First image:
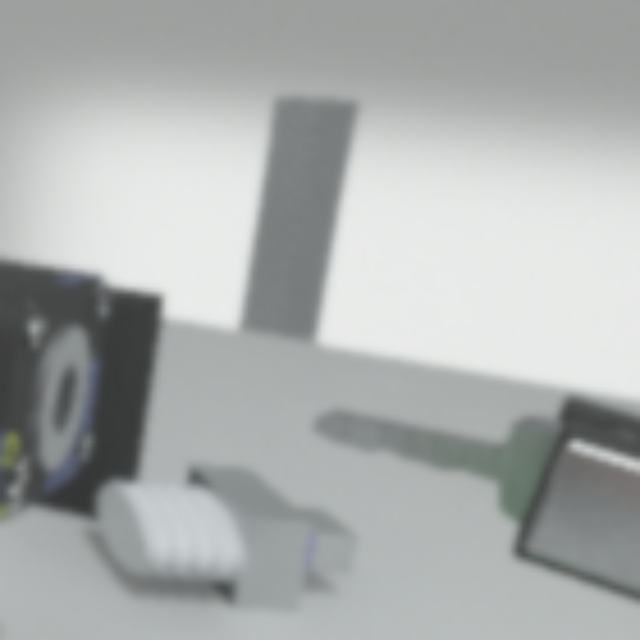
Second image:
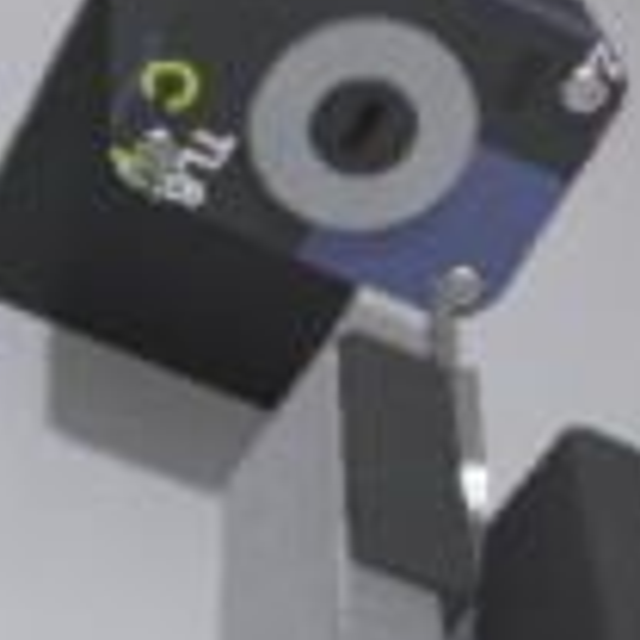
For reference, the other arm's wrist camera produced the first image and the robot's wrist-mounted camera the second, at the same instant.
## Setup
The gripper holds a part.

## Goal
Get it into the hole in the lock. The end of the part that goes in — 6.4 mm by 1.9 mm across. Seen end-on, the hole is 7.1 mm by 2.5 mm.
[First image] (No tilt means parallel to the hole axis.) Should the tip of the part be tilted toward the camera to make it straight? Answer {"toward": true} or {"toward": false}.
{"toward": true}
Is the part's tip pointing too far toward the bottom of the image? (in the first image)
No
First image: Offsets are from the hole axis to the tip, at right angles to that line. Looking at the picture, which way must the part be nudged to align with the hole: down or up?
Down
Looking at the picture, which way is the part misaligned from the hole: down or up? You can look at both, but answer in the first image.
Up
